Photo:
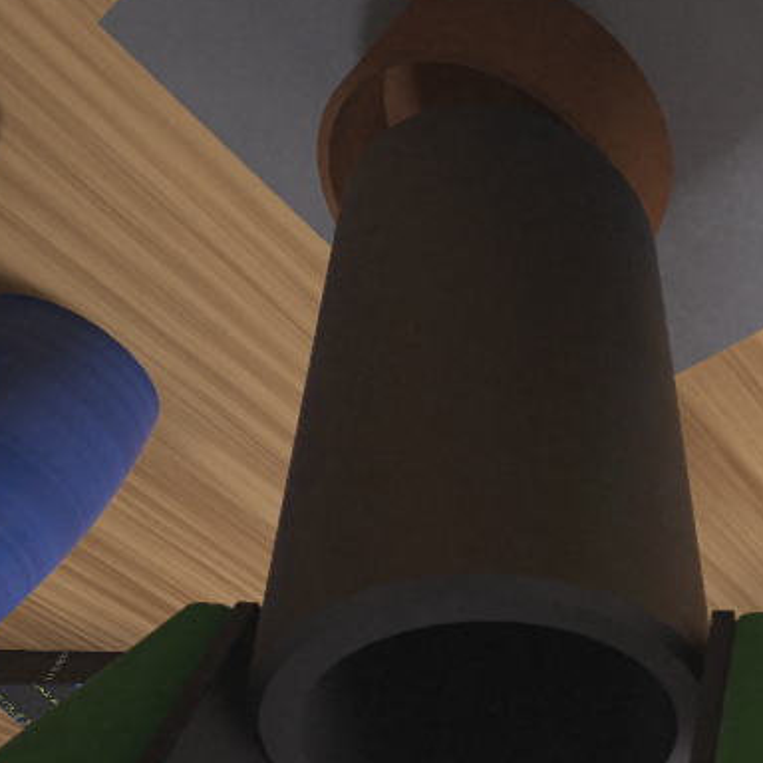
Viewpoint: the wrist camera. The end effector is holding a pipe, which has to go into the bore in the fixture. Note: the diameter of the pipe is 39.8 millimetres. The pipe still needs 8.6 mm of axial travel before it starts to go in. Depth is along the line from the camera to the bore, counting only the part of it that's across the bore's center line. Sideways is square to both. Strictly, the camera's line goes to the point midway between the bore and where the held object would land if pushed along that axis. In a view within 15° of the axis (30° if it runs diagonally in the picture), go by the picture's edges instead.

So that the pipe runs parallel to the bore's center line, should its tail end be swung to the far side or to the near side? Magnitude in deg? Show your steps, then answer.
Tip at [505, 261]
50 mm back along its center line: [501, 521]
If it were straight, that would be at [365, 527]
The difference has a component of 53.5 px to the near side
At about 6.04 px/mm, that's 53.5 / 6.04 = 8.9 mm
Its tail end leans asin(8.9 / 50) = 10° that way, so its tip points to the far side
=> 10 degrees to the far side
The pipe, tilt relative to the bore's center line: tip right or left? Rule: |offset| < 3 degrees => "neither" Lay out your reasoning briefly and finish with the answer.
Tip at [505, 261]
50 mm back along its center line: [501, 521]
If it were straight, that would be at [365, 527]
The difference has a component of 113.6 px right
At about 10.43 px/mm, that's 113.6 / 10.43 = 10.9 mm
Its tail end leans asin(10.9 / 50) = 13° that way, so its tip points left
=> left
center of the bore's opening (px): [483, 221]
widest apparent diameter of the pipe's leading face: 328 px
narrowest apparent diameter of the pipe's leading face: 270 px
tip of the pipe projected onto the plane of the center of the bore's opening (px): [523, 226]
